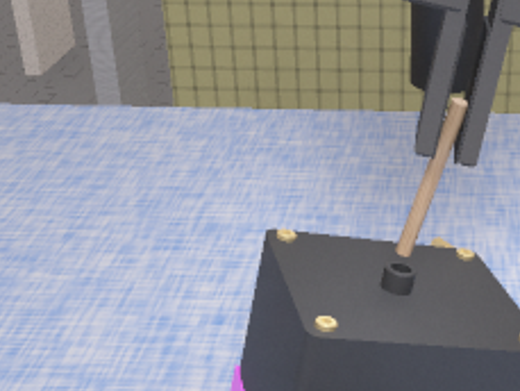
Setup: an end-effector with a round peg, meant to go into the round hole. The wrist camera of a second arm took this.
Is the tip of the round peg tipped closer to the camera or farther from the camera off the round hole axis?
farther
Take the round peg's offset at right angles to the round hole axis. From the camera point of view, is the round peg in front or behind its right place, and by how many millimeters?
In front, 3.5 mm
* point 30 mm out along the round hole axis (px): (429, 162)
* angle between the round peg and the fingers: 11 deg
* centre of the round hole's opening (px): (401, 268)
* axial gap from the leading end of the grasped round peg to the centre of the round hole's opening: 6.1 mm
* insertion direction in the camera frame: [-0.23, 0.85, 0.47]
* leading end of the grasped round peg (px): (403, 251)
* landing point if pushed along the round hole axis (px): (397, 272)
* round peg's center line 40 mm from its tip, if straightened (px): (442, 104)
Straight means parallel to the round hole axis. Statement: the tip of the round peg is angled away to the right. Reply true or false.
false
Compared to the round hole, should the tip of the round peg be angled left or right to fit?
Right.
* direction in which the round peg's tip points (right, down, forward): [-0.30, 0.76, 0.58]
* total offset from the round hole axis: 3.6 mm
